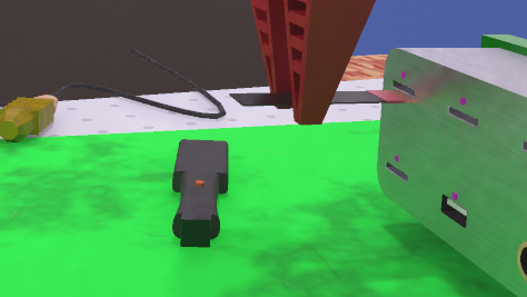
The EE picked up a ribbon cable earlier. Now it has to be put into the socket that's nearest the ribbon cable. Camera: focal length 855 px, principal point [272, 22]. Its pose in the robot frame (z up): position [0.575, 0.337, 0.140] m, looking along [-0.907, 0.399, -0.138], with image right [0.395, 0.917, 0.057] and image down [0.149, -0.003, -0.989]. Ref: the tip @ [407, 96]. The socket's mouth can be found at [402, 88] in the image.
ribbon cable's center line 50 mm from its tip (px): [240, 99]
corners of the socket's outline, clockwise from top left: [392, 80], [414, 90], [413, 96], [391, 85]
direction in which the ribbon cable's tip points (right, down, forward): [0.95, 0.01, 0.33]

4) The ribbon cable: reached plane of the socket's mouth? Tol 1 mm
yes
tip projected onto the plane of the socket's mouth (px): [408, 96]
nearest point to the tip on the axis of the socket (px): [402, 88]
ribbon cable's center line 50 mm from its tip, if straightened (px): [240, 99]

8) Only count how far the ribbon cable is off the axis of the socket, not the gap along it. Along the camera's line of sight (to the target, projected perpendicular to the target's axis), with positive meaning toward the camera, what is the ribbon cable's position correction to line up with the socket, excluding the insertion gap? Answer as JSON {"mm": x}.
{"mm": -3.0}

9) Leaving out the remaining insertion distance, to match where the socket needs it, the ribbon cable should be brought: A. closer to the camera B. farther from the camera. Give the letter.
B

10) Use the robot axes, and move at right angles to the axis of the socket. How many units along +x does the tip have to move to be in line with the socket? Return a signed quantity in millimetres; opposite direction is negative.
-3.4

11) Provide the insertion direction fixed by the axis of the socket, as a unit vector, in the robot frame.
[0.08, 1.00, 0.00]

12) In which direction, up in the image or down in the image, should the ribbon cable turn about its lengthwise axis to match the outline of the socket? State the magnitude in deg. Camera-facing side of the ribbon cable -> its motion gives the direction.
0°

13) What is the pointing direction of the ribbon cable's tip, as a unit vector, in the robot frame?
[0.08, 1.00, 0.00]

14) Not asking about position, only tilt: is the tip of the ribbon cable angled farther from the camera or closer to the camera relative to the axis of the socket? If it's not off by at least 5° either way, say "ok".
ok

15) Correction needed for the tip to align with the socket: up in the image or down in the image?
up

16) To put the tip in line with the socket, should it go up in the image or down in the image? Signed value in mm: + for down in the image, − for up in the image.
-2.3
